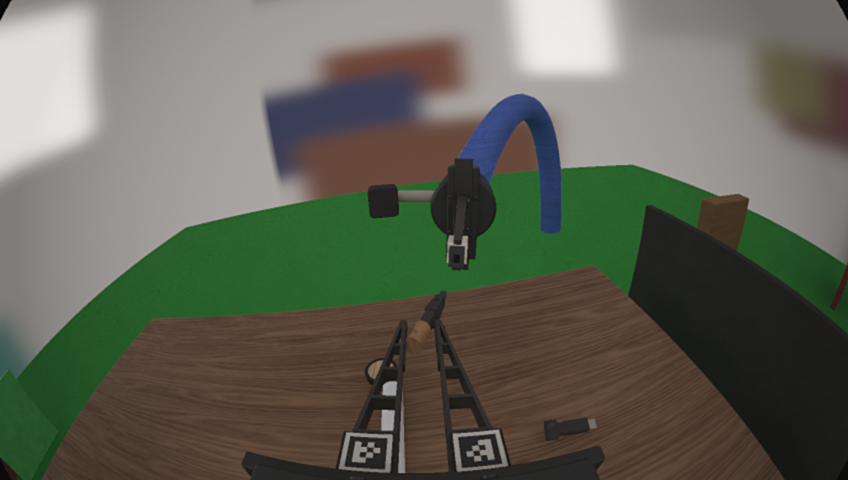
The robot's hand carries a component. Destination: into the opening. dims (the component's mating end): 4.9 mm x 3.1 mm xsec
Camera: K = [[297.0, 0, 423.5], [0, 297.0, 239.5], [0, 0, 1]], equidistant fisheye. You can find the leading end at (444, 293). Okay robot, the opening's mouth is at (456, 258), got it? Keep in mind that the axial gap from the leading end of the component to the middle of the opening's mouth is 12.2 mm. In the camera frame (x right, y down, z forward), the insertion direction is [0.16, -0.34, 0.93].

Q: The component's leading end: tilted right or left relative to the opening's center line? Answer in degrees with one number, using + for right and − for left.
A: 12
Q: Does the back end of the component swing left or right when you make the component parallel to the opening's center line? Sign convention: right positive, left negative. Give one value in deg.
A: 12
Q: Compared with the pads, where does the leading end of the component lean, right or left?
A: right
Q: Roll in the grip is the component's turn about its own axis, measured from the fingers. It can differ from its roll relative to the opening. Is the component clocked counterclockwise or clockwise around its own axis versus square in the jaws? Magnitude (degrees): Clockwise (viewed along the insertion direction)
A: Hard to tell from this view: somewhere between 0° and 32° counterclockwise. I'd look again from closer, or from another side.
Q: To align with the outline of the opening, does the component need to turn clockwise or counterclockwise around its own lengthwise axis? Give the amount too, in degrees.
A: Unclear from this view: probably between 15° clockwise and 18° counterclockwise. I'd look again from closer, or from another side.
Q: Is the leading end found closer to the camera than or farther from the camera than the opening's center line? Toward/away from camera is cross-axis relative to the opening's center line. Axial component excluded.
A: farther
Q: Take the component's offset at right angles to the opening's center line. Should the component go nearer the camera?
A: Yes
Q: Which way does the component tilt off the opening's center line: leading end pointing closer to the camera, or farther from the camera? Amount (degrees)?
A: 5° closer
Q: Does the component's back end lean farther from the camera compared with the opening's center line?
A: yes
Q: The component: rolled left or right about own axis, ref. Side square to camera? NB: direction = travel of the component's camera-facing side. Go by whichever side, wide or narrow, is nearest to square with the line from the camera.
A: left
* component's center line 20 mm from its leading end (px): (433, 312)
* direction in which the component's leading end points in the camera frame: [0.36, -0.38, 0.85]
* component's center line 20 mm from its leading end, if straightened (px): (440, 311)
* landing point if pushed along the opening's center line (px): (446, 284)
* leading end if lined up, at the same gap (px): (455, 267)
